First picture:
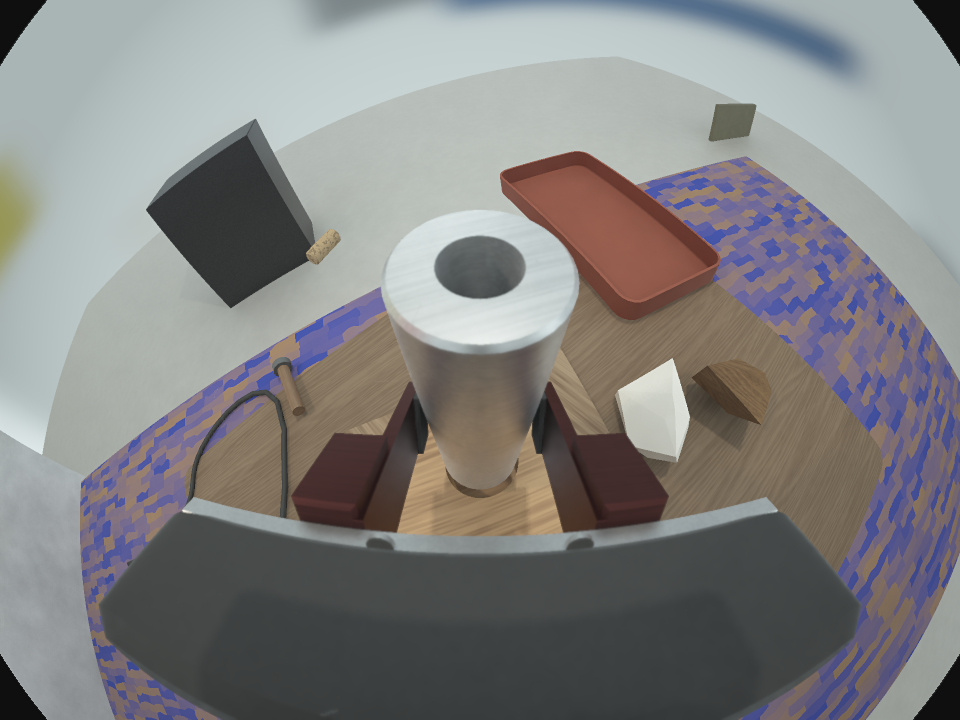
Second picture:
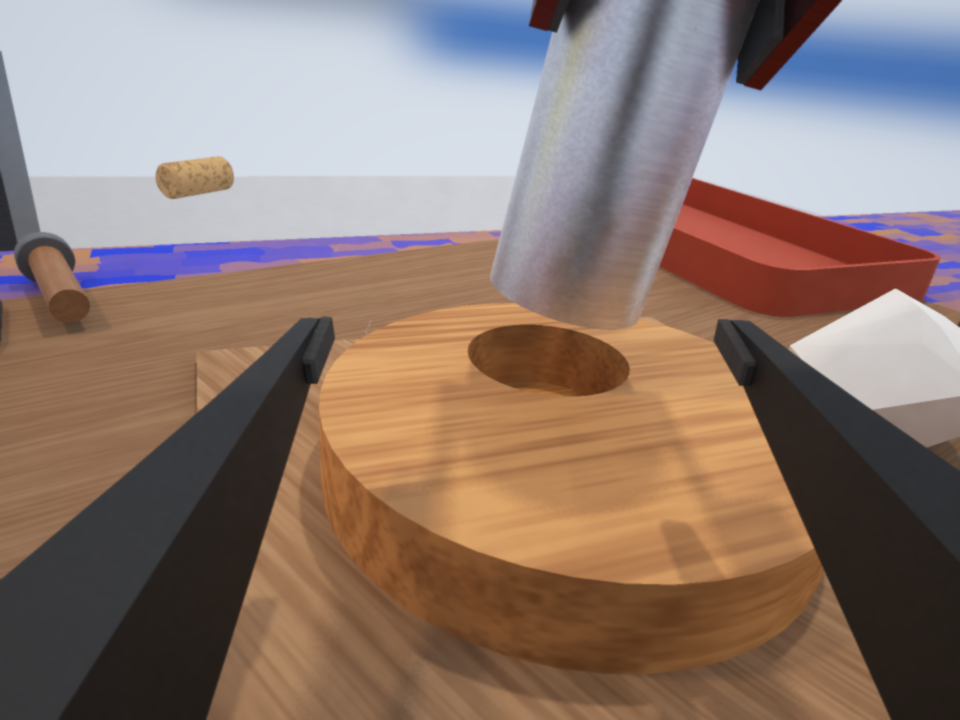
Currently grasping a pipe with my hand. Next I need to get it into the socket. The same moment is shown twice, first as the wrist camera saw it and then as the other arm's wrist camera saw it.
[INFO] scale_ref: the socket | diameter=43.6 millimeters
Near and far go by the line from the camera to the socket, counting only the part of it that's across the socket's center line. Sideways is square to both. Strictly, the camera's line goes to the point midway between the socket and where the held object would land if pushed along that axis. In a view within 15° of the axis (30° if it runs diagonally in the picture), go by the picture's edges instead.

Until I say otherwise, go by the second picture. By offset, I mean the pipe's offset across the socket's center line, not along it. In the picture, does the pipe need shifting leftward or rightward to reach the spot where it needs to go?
It needs shifting leftward.
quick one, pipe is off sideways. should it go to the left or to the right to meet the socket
to the left
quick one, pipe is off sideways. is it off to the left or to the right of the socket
to the right
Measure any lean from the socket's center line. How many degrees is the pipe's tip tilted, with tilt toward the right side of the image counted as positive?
-8°
